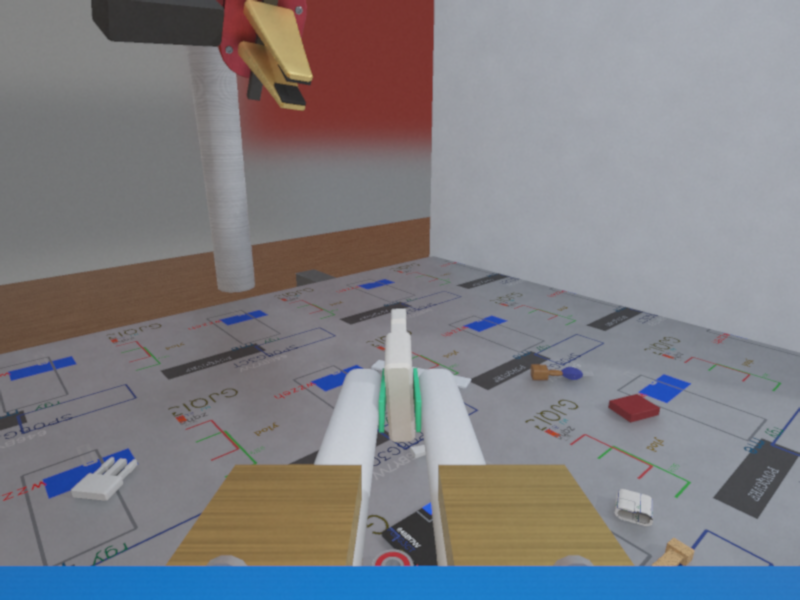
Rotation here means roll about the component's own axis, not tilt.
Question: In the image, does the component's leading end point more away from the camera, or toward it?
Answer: Away
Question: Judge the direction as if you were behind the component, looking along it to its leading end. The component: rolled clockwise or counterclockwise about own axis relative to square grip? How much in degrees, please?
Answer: 3 degrees counterclockwise
